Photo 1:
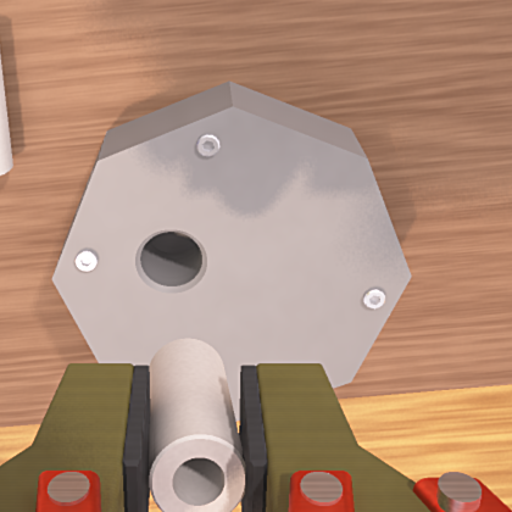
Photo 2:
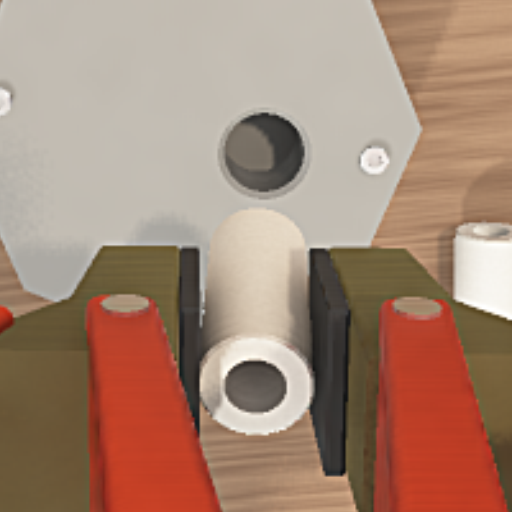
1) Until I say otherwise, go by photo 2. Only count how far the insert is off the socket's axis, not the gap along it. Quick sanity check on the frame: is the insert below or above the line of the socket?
Below
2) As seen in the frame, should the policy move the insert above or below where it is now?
Above
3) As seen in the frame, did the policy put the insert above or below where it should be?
Below
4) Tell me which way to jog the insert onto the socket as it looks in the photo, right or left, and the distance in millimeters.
Right, 3.8 millimeters
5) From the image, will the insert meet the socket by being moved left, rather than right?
No
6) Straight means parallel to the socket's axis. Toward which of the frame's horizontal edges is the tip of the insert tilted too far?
Toward the top edge
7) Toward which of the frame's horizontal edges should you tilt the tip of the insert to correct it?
Toward the bottom edge
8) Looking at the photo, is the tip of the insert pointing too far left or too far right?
It's pointing too far right.
